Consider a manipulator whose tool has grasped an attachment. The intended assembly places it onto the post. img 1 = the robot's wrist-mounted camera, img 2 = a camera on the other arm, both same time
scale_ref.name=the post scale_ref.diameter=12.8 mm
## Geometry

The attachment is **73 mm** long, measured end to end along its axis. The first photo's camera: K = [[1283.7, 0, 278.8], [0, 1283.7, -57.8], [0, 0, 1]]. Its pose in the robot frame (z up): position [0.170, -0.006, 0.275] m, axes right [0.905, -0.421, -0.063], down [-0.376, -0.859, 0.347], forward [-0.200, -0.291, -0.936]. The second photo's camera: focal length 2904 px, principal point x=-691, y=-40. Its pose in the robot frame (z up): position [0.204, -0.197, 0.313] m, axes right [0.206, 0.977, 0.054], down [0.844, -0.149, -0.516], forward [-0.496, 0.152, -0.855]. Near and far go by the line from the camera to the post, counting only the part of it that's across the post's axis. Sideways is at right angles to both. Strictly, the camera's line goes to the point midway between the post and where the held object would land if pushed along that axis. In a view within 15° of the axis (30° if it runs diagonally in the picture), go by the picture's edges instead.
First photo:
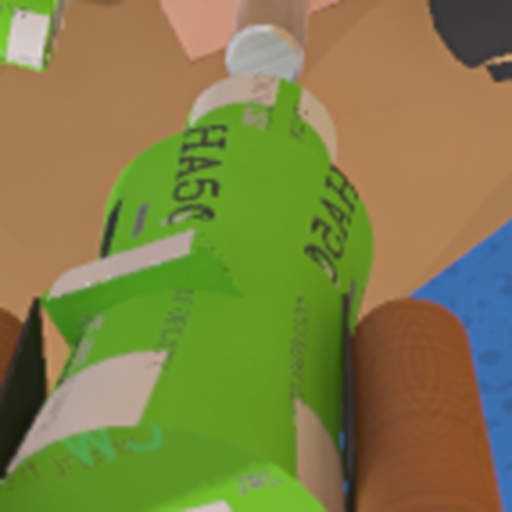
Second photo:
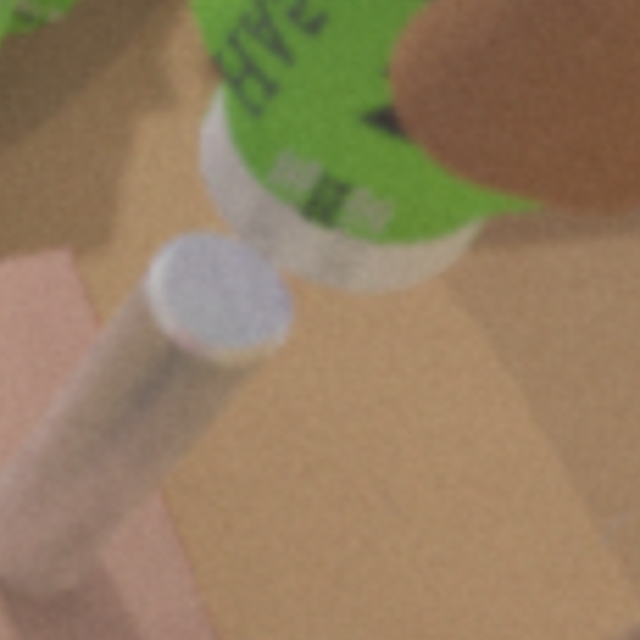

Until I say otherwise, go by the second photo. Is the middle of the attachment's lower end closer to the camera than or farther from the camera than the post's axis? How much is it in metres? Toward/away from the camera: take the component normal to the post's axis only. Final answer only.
Closer, 0.0010 m

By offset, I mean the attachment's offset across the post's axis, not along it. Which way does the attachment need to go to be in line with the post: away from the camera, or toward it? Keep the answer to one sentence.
It needs to go away from the camera.

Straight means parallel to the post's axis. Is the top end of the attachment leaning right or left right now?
Left

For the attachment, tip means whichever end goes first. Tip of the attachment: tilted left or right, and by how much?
Right by 5°
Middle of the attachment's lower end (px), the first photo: x=260, y=138
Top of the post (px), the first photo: x=264, y=62
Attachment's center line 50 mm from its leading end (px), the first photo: x=204, y=388
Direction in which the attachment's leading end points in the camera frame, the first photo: [0.11, -0.41, 0.90]
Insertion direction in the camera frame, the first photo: [0.06, -0.35, 0.94]
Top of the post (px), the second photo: x=223, y=292
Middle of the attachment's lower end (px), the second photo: x=339, y=170
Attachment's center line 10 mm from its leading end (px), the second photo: x=375, y=104
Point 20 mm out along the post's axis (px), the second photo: x=302, y=190
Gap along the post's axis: 0.0268 m
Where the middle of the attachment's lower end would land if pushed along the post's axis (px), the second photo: x=230, y=309
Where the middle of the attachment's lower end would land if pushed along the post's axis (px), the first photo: x=273, y=59
